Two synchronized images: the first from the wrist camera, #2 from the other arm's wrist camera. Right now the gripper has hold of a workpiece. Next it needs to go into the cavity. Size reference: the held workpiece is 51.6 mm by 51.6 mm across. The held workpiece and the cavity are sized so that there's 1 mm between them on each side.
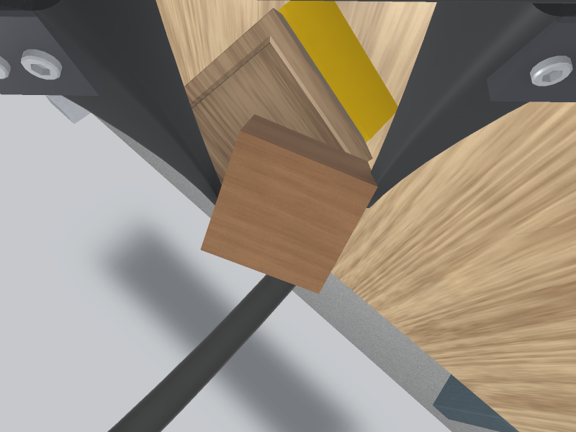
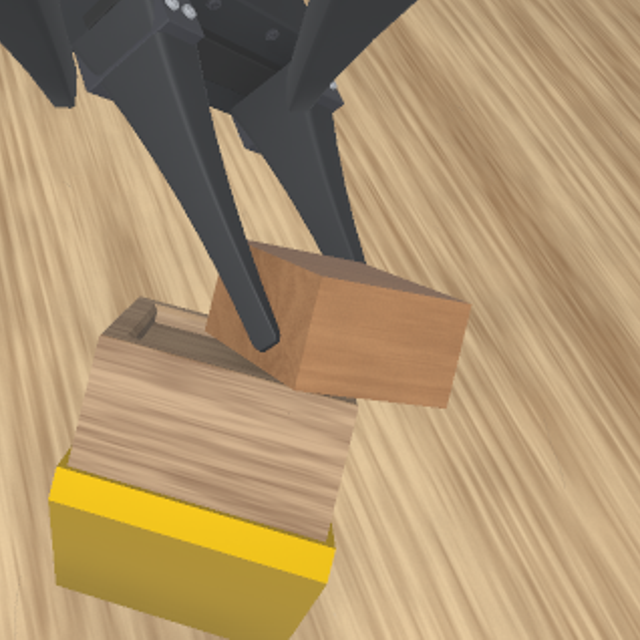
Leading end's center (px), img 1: [289, 190]
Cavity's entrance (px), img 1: [258, 139]
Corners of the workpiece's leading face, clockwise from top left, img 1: [254, 114], [367, 161], [318, 255], [219, 216]
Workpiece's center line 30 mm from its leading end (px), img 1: [283, 220]
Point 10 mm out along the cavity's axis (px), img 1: [254, 146]
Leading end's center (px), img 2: [319, 368]
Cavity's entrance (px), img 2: [233, 342]
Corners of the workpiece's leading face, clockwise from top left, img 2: [204, 330], [339, 350], [446, 408], [294, 390]
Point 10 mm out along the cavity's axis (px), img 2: [241, 310]
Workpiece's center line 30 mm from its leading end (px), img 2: [344, 268]
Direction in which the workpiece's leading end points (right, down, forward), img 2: [-0.24, 0.97, -0.01]
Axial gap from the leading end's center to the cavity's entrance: 0.1 mm
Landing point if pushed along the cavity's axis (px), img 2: [319, 368]
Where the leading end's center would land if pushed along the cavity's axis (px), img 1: [289, 190]

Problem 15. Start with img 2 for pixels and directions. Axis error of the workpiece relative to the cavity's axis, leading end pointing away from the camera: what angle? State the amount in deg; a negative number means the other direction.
0

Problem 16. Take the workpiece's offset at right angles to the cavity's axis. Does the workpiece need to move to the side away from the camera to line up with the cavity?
Yes

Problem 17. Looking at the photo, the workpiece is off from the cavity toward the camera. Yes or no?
Yes

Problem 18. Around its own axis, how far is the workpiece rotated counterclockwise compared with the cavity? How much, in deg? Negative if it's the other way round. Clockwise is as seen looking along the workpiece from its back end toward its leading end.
32

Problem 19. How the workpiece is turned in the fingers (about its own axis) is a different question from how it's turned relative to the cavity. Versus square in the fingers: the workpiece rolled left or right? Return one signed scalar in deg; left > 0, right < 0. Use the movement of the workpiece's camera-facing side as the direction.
21

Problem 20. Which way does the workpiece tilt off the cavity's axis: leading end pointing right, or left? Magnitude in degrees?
0°

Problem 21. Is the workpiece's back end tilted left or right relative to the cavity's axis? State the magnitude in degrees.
0°
